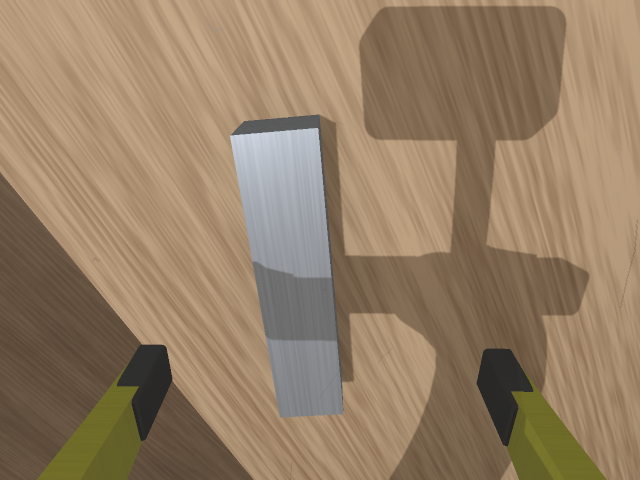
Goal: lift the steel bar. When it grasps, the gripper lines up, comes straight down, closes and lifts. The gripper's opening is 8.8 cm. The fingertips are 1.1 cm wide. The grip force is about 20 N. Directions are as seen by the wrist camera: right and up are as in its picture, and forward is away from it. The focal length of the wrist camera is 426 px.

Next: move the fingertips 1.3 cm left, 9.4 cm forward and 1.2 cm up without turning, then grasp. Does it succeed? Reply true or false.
true

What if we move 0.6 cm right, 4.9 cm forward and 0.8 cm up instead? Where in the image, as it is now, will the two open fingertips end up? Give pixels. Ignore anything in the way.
(228, 308) and (448, 310)
